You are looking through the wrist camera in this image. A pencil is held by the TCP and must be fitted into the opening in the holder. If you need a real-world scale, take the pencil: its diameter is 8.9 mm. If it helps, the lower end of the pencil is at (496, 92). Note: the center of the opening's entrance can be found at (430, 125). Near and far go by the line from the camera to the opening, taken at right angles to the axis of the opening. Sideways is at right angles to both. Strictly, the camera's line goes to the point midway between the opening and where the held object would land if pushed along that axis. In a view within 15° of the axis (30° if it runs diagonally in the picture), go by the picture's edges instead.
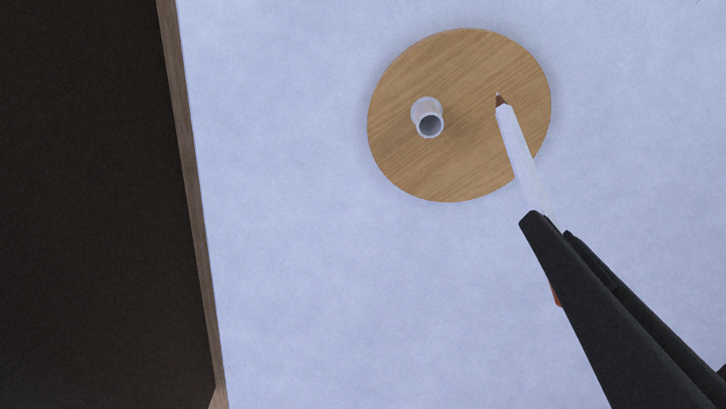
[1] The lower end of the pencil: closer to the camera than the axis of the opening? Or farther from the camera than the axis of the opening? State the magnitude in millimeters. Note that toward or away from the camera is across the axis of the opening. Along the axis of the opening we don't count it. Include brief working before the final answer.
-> Leading end at (496, 92), opening at (430, 125)
Gap along the axis ≈ 9.6 mm
Pushed straight in, it lands at (492, 87)
Its miss has a component of 3.0 px closer to the camera
Scale that way ≈ 1.57 px/mm
Offset = 3.0 / 1.57 = 1.9 mm
=> 1.9 mm closer
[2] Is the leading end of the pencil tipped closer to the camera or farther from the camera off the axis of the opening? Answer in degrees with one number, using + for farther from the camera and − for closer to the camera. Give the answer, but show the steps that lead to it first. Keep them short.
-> If it were straight, the pencil would be seen about 24° from end-on
It's seen about 29° from end-on
Its tail end leans 29 - 24 = 5° farther from the camera, so its leading end points closer to the camera
=> -5
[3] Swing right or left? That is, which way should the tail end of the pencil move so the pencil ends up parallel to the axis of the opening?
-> right
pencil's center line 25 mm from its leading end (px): (504, 115)
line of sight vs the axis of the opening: 23 deg
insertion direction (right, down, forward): [0.05, -0.55, 0.83]
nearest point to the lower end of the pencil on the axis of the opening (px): (432, 131)
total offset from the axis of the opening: 40.7 mm
